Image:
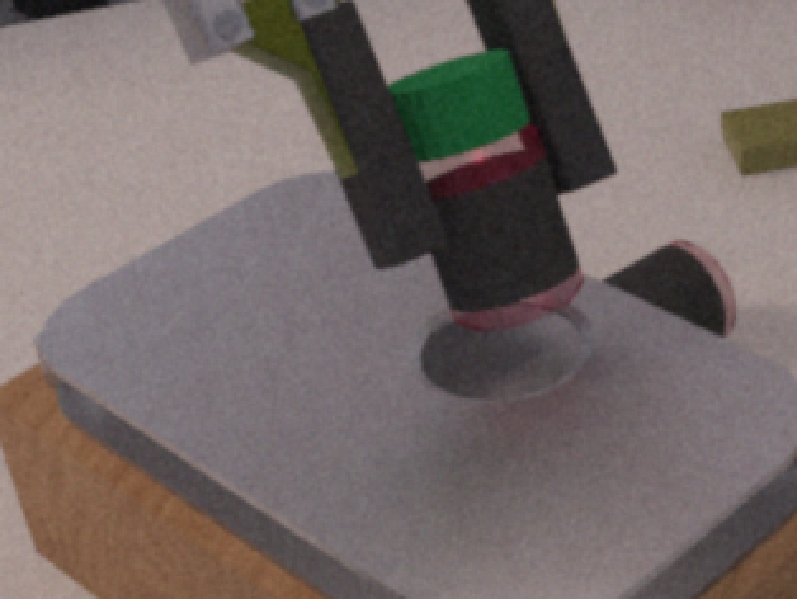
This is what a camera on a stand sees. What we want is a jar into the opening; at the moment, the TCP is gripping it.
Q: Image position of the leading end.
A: (522, 308)
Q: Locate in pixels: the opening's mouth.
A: (501, 345)
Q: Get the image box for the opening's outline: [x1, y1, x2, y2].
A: [419, 297, 582, 396]
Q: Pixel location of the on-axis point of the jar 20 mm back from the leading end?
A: (486, 200)
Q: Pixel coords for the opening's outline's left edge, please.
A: (419, 356)
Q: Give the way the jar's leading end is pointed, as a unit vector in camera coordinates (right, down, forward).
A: [0.29, 0.92, 0.27]
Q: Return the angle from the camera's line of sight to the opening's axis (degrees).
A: 54
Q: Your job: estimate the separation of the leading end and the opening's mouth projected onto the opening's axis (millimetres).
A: 5.5
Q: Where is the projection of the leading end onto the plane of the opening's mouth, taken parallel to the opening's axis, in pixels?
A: (525, 334)
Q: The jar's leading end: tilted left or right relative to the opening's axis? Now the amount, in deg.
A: 10° right
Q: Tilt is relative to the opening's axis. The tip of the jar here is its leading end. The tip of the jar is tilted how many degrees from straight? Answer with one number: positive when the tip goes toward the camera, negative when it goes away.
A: +19°
